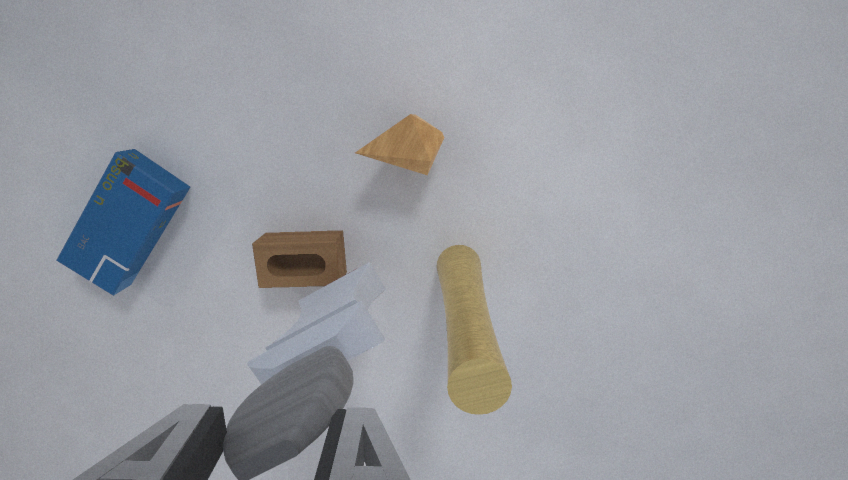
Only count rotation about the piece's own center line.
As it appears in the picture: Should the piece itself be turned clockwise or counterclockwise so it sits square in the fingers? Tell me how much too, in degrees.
Clockwise, 30°
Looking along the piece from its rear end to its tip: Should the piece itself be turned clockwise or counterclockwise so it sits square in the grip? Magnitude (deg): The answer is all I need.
Clockwise, 30°
